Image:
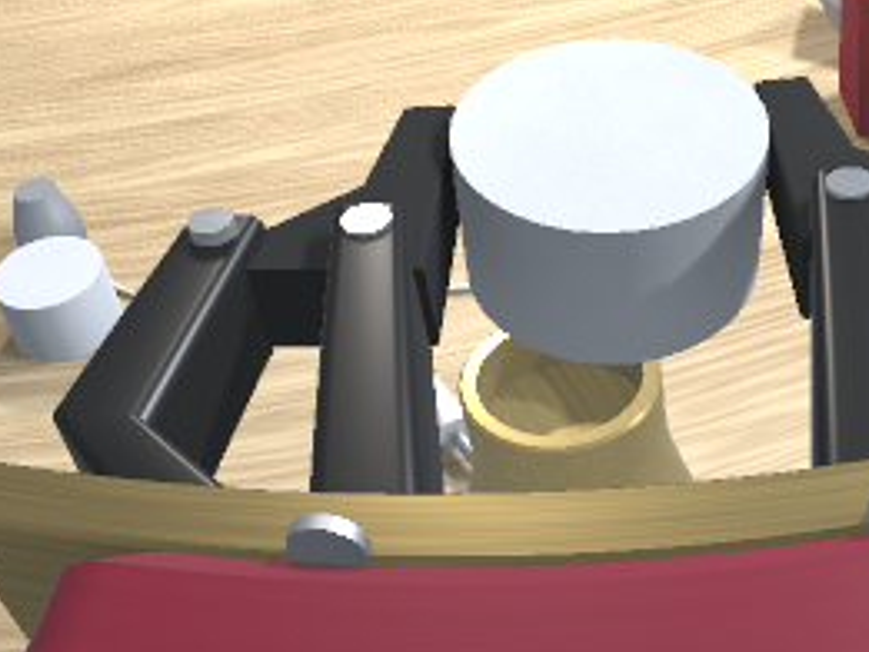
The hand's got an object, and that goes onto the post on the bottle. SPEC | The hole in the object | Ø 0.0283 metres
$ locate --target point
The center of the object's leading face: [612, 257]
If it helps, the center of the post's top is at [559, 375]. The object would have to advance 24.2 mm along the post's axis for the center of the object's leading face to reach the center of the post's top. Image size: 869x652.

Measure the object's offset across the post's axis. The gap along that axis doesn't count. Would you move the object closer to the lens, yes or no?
No
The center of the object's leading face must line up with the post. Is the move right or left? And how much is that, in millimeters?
8.2 mm left
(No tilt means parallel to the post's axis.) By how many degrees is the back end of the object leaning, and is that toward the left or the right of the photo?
3°, toward the right.
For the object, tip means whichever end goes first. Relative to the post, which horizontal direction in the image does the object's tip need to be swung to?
Right
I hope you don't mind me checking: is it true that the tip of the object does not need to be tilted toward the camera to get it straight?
No
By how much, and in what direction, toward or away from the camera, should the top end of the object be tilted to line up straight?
5° away from the camera
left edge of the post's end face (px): [461, 385]
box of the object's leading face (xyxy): [466, 167, 758, 365]
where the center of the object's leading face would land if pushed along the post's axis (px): [628, 401]
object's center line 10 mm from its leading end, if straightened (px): [605, 187]
